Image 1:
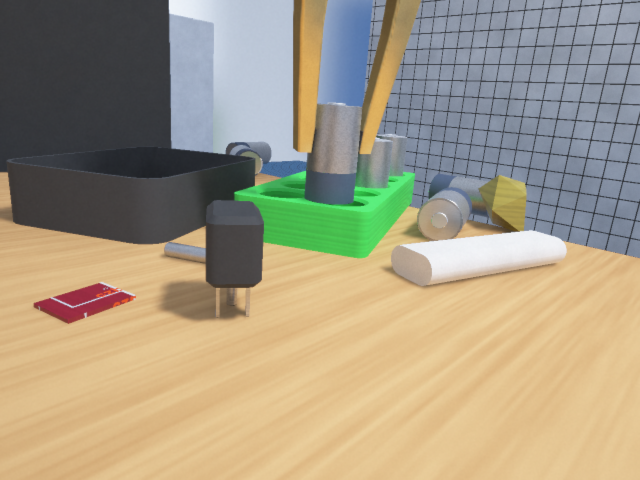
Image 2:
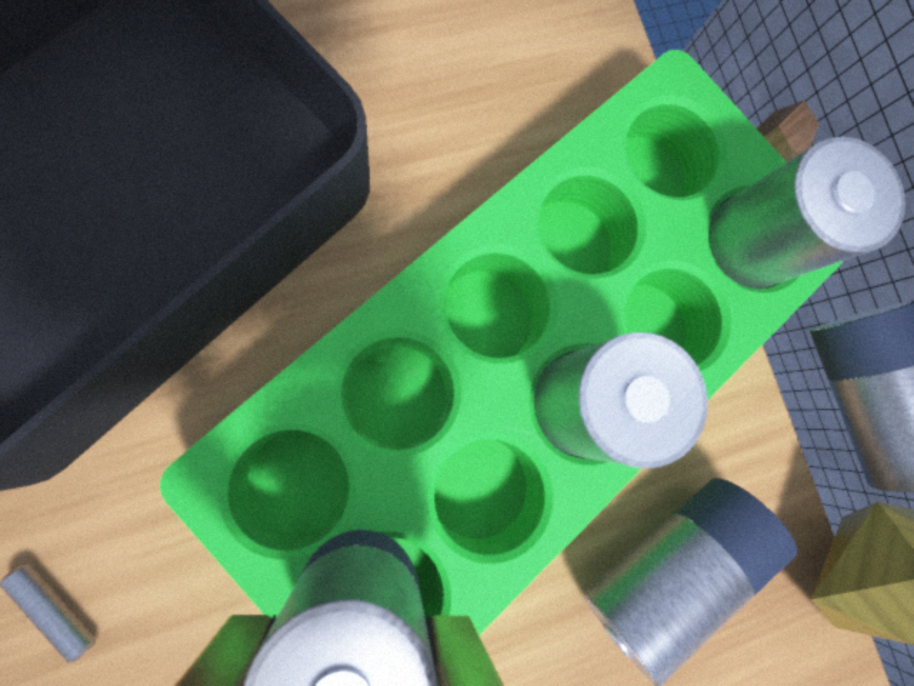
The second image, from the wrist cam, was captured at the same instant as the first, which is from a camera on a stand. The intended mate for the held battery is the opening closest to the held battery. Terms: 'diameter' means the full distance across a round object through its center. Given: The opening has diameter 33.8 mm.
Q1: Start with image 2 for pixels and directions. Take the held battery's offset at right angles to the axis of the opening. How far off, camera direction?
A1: 3 mm too close to the camera.
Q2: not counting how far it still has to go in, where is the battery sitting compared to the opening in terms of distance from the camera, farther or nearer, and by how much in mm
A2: nearer, 3 mm
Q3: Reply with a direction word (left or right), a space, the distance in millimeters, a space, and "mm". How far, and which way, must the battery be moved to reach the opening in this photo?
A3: right 8 mm
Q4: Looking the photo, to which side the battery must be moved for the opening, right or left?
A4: Right
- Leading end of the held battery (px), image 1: (328, 199)
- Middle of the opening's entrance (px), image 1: (340, 200)
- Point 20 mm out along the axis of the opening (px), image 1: (343, 170)
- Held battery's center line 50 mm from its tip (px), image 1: (335, 122)
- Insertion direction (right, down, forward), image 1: [-0.07, 0.96, 0.28]
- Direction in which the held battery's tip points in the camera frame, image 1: [-0.07, 0.96, 0.28]
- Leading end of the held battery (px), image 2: (359, 590)
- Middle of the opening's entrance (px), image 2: (385, 600)
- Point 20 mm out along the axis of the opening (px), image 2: (384, 628)
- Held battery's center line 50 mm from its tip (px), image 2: (345, 673)
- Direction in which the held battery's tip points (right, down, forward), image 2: [-0.12, 0.13, 0.98]
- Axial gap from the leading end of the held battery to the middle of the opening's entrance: 0 mm
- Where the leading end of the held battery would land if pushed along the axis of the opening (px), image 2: (359, 589)
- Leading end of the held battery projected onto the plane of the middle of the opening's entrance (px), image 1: (328, 199)
